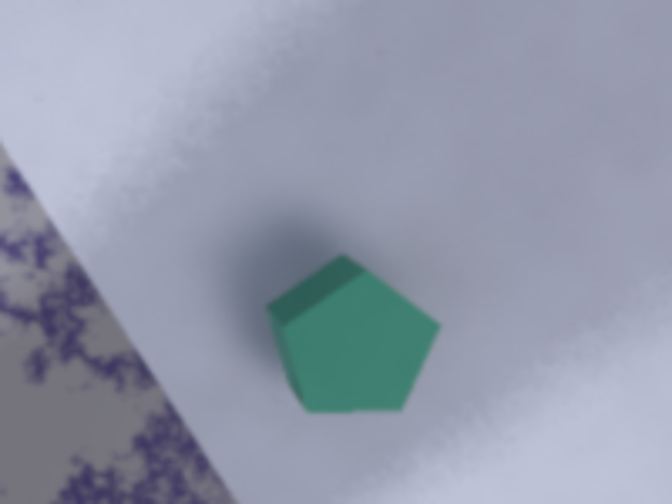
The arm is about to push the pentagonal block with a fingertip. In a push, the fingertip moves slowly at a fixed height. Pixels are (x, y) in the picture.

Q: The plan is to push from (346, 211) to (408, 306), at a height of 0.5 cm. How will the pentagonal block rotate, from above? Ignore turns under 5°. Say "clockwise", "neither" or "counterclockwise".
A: clockwise

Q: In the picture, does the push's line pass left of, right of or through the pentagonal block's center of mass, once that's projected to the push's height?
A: Right of it

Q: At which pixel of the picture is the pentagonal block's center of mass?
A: (347, 338)
